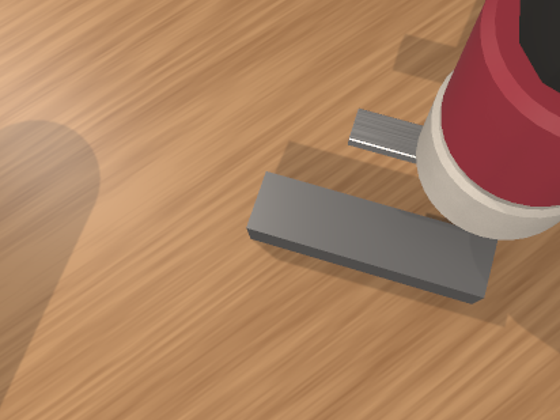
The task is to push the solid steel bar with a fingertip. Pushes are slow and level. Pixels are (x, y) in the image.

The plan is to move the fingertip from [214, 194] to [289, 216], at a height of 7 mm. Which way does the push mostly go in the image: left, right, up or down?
right

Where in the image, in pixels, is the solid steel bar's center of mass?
[369, 238]

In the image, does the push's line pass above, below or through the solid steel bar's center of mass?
Through it

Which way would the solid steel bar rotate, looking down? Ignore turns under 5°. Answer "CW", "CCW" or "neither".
neither
